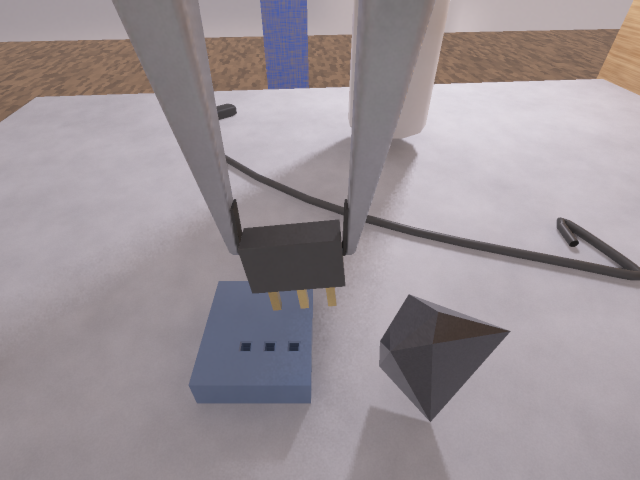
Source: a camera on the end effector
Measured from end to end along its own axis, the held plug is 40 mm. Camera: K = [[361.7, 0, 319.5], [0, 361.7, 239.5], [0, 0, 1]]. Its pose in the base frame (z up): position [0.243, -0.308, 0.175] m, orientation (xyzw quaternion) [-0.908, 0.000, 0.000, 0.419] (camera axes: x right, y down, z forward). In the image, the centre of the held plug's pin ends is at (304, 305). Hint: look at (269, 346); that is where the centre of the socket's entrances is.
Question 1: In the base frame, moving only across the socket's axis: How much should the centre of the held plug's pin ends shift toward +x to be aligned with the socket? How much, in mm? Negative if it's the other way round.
-18.4
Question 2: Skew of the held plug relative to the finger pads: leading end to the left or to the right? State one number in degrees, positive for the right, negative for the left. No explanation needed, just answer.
6.5
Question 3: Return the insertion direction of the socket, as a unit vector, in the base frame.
[0.00, 0.00, -1.00]
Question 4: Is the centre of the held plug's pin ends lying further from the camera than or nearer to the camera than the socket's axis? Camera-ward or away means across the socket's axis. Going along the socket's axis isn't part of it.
Nearer
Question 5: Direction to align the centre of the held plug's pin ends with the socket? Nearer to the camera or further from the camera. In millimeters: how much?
Further, 3.8 mm
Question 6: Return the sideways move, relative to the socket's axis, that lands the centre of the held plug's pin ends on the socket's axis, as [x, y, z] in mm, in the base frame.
[-18.4, 1.0, 0.0]
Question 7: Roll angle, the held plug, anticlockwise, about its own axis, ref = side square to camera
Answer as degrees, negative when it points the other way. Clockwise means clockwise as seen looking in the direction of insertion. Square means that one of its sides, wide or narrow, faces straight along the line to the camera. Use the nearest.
-11.1
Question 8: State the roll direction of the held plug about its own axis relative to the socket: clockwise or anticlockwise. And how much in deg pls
0.0°
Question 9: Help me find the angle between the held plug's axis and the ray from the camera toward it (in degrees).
41.6°
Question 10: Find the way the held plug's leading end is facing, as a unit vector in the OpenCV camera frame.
[0.11, 0.77, 0.63]
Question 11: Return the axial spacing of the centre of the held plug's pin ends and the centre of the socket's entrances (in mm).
32.9 mm
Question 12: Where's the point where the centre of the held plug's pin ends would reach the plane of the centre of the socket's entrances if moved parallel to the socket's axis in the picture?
(306, 347)
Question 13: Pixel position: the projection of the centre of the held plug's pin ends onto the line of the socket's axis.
(262, 303)
